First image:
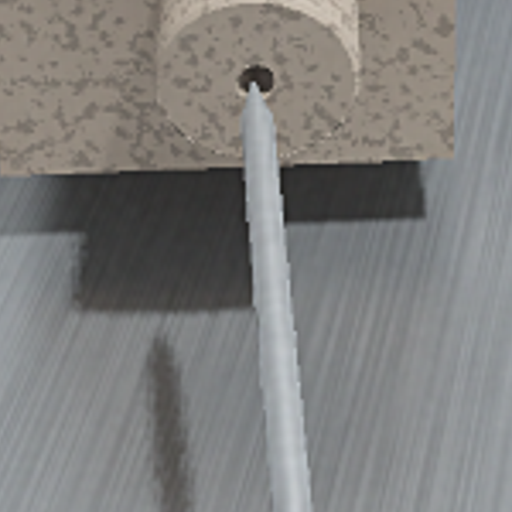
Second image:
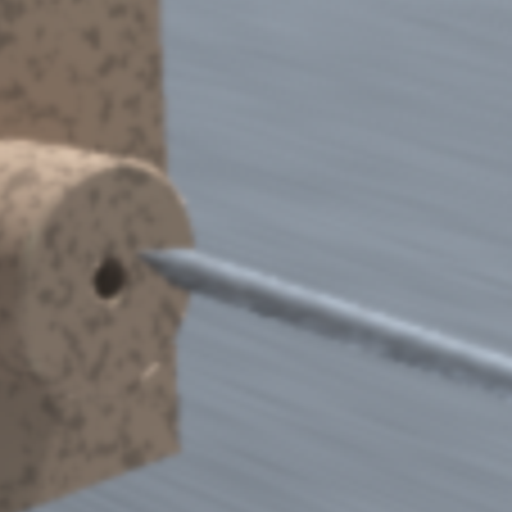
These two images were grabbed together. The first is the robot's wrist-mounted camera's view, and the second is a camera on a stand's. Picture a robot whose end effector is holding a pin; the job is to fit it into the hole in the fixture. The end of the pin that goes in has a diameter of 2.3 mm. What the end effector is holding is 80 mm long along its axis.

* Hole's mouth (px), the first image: (256, 82)
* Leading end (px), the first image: (253, 83)
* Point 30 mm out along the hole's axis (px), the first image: (248, 392)
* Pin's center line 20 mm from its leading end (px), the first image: (273, 310)
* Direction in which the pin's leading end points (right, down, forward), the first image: [-0.11, -0.66, 0.74]
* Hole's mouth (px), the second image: (111, 279)
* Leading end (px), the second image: (138, 254)
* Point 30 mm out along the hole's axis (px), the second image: (464, 349)
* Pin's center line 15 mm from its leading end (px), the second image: (322, 315)
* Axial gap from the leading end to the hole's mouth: 2.7 mm
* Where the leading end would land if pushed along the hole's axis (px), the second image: (109, 248)
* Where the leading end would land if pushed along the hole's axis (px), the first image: (253, 60)
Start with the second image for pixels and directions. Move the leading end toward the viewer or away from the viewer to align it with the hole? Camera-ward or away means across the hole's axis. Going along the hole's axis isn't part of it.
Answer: Away
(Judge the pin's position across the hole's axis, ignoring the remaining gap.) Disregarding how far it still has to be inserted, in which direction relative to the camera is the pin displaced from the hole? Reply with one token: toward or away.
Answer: toward
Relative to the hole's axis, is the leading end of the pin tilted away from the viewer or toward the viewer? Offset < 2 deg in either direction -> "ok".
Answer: Toward
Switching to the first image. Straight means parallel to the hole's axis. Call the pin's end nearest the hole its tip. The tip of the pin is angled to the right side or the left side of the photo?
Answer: It is angled to the left side.
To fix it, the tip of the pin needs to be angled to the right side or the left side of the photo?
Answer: It needs to be angled to the right side.
